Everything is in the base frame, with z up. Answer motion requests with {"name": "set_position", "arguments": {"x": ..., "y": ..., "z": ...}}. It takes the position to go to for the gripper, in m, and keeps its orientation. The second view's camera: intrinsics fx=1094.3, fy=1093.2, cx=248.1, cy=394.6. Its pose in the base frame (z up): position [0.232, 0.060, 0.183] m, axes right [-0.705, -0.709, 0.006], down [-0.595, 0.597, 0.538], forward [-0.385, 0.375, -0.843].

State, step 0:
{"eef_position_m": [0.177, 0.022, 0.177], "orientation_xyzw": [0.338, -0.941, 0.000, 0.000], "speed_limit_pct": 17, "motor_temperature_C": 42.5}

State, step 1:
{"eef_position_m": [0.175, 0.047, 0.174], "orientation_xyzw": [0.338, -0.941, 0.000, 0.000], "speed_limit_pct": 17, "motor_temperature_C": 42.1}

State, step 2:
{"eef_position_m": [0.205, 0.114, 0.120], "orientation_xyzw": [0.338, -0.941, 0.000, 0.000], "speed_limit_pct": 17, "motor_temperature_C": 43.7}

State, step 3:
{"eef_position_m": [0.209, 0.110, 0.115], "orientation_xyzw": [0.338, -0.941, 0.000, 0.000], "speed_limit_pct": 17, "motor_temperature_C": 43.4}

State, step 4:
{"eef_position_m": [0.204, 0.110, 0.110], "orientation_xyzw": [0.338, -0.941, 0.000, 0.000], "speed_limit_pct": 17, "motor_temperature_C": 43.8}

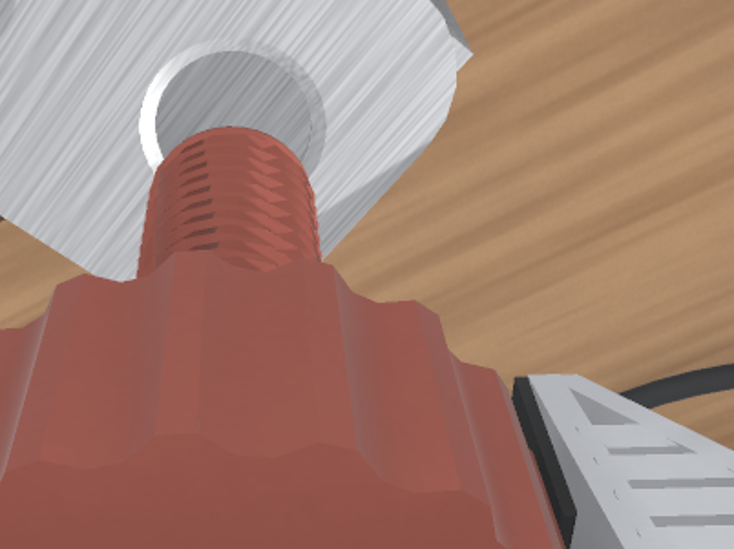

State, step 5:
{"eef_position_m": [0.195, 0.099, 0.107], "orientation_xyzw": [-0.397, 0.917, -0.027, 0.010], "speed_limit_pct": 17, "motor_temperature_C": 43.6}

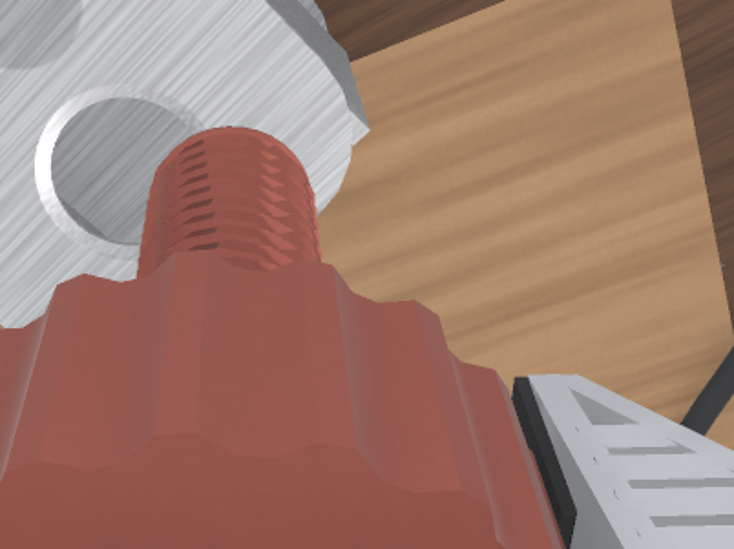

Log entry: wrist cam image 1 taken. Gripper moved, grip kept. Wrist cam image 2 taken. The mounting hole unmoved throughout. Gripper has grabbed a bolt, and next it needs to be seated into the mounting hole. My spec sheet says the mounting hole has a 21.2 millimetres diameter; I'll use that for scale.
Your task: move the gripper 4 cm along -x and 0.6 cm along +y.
{"name": "set_position", "arguments": {"x": 0.155, "y": 0.105, "z": 0.107}}
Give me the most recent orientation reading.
[-0.397, 0.917, -0.027, 0.010]
